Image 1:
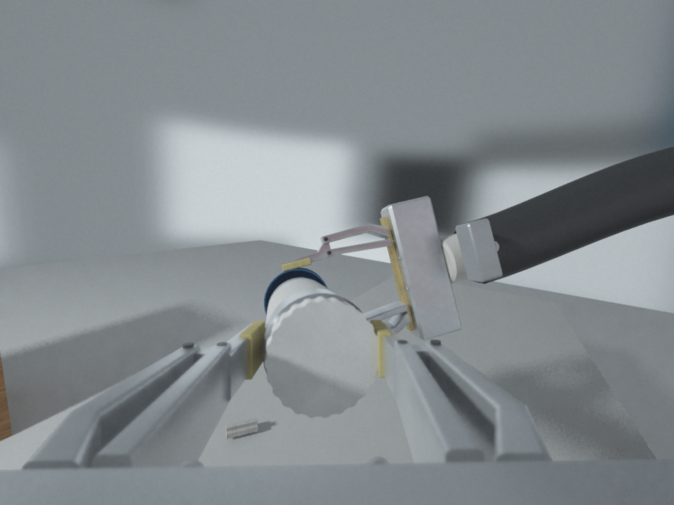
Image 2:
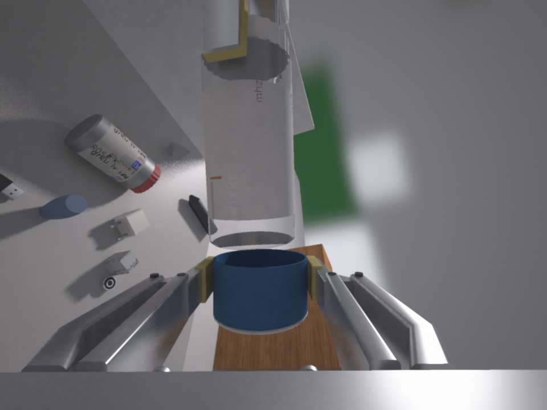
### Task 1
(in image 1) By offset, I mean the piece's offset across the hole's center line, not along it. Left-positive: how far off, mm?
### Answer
-3 mm

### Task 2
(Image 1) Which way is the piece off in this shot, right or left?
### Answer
It's off to the right.

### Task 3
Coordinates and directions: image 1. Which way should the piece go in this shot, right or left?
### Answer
It should go left.

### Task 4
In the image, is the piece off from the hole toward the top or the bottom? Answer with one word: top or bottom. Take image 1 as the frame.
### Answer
bottom

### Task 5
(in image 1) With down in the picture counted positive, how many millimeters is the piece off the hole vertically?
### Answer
5 mm

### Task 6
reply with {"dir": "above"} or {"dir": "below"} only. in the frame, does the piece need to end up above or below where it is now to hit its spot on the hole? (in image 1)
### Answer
{"dir": "above"}

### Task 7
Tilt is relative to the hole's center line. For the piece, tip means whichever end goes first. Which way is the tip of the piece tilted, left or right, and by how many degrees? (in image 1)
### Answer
Left, 6.3 degrees

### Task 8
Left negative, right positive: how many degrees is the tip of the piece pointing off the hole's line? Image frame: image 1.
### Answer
-6.3°
